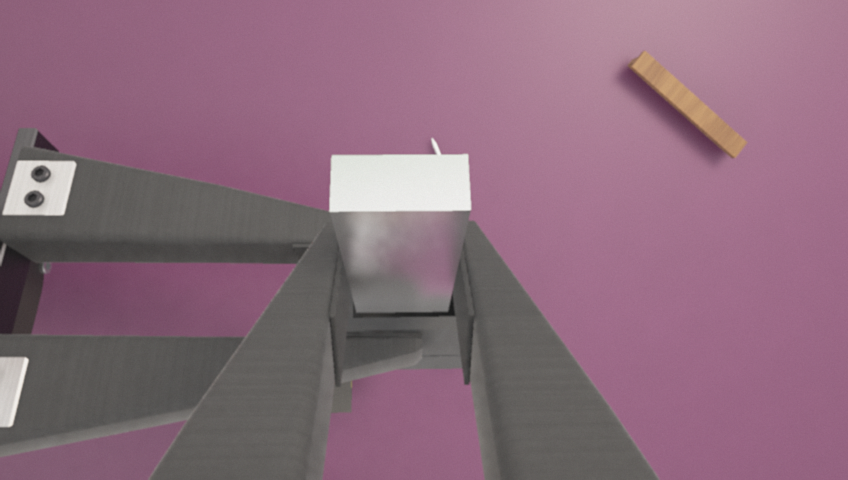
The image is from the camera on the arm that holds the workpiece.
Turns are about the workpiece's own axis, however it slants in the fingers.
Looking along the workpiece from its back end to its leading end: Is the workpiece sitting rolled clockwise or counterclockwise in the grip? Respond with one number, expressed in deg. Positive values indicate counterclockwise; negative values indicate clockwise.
0
